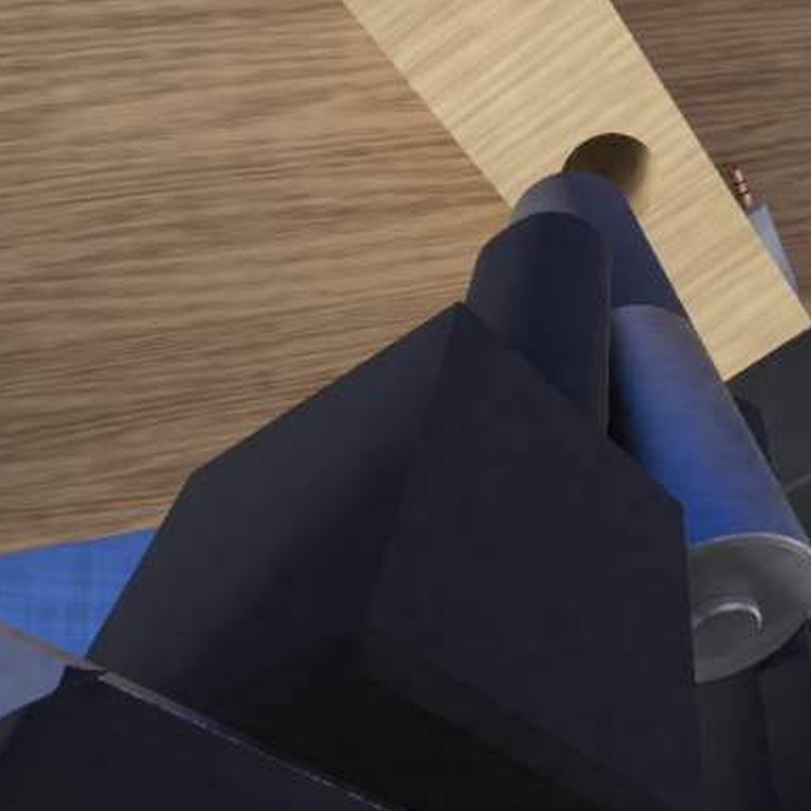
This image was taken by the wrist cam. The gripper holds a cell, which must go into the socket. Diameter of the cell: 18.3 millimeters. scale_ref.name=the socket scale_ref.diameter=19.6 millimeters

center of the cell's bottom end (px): (570, 226)
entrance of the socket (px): (610, 182)
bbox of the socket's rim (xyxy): [559, 133, 660, 228]
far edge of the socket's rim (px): (626, 225)
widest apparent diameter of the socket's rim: 102 px
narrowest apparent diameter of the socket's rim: 94 px
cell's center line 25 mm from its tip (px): (606, 323)
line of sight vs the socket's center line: 22.9°
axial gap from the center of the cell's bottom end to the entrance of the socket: 32.8 mm
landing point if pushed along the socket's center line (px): (548, 154)
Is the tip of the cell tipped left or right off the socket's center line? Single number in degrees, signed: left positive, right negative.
1.4
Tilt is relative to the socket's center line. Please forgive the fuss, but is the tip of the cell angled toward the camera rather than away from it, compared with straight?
Yes
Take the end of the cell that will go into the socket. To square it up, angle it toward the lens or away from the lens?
Away from the lens
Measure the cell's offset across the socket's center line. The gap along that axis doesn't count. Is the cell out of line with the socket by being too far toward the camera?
Yes
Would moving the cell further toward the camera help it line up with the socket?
No
